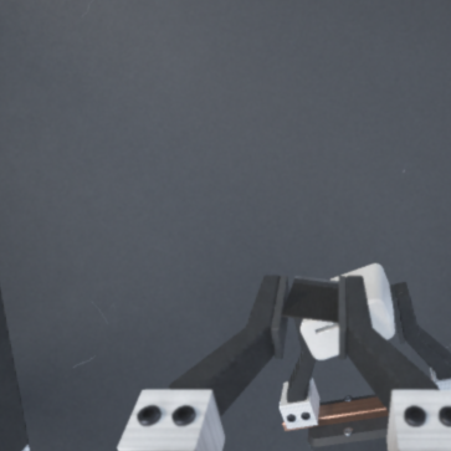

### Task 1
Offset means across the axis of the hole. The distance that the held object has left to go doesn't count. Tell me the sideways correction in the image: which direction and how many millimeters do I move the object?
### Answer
Right, 11.7 mm

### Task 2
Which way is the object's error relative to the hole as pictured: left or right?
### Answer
Left

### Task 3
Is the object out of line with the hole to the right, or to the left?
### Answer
left

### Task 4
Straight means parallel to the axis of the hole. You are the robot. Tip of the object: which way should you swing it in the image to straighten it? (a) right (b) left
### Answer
a

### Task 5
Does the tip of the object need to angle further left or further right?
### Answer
Further right

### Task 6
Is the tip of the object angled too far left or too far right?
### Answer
Too far left

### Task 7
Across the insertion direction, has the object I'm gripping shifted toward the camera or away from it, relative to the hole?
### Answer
It has shifted toward the camera.

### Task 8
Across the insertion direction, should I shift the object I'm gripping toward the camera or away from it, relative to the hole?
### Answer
I should shift it away from the camera.

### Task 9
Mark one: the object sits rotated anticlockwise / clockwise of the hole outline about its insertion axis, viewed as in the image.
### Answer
clockwise

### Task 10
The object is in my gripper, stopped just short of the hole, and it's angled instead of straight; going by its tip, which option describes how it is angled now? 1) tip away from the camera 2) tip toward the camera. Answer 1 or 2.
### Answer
1

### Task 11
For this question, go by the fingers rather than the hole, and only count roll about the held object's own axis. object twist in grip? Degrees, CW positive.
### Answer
+7°
